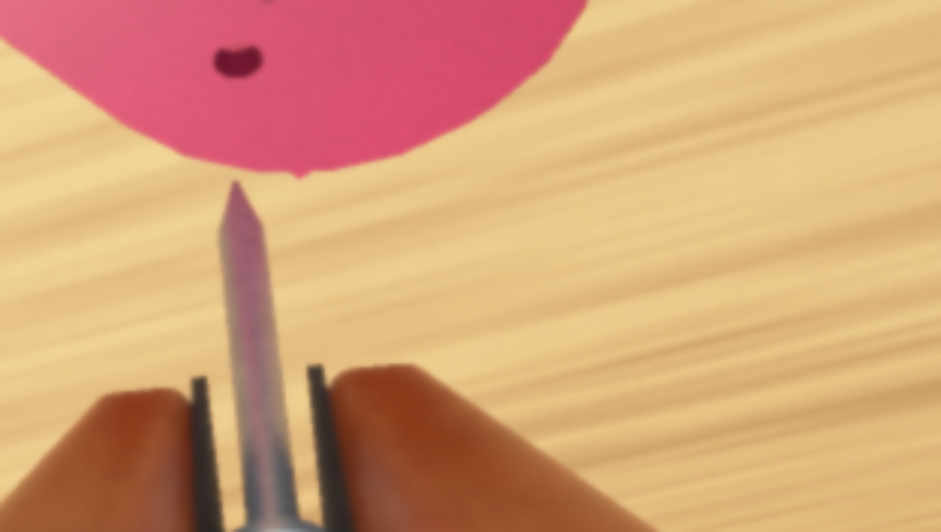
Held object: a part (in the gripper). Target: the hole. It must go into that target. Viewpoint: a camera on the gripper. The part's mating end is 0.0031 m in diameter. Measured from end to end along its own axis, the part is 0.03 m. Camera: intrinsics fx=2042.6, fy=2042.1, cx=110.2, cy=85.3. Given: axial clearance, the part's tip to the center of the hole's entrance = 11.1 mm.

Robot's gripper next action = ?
Tilt the part's tail end 2° further from the camera, pivoting on its tip. Shift the part 1 mm to the right. Then slide it straight in.
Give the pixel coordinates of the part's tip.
(235, 182)
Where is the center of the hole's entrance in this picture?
(238, 60)
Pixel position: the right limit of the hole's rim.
(263, 58)
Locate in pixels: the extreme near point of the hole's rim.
(236, 42)
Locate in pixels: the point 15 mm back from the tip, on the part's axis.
(254, 356)
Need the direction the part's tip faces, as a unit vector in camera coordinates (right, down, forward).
[-0.03, -0.67, 0.74]
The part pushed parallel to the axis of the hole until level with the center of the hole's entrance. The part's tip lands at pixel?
(224, 66)
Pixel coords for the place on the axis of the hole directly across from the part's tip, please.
(250, 177)
